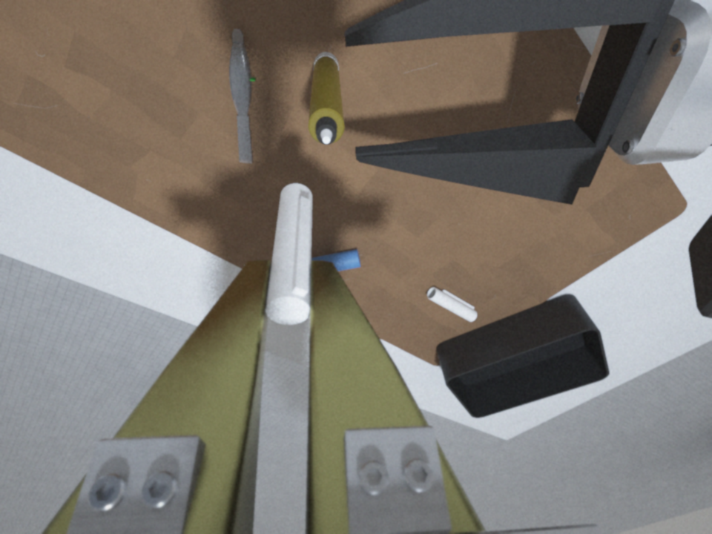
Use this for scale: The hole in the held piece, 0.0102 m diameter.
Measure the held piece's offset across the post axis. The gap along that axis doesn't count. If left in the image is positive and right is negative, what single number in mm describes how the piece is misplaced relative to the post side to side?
+9.7 mm

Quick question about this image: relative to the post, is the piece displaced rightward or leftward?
It's displaced leftward.

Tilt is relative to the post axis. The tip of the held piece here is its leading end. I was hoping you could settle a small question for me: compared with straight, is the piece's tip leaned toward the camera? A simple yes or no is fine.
Yes

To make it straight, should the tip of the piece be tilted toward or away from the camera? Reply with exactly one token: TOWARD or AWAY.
AWAY

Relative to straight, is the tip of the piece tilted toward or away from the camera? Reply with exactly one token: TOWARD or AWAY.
TOWARD

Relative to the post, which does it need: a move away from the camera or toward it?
toward
